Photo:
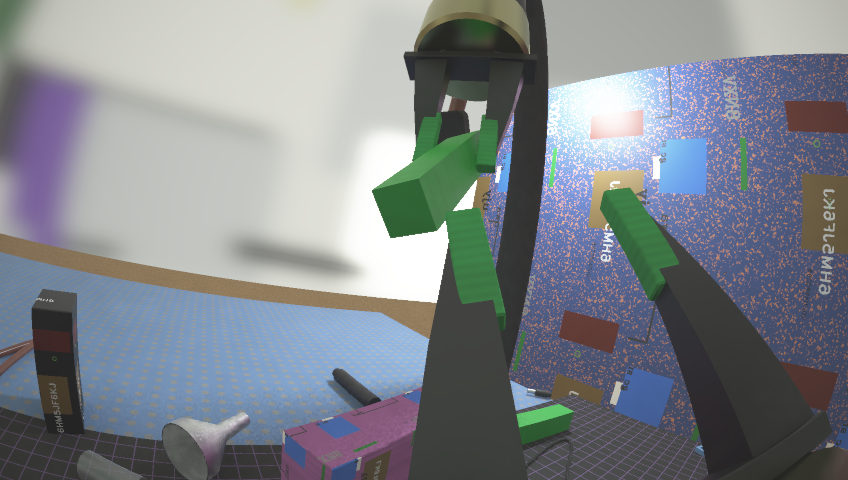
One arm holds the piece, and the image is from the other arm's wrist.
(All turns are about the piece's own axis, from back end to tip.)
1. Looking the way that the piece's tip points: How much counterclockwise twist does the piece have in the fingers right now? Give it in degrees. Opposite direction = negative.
-19
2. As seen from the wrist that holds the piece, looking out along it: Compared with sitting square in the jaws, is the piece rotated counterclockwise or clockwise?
clockwise
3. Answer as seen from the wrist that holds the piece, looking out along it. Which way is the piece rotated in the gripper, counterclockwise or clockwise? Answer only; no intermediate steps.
clockwise
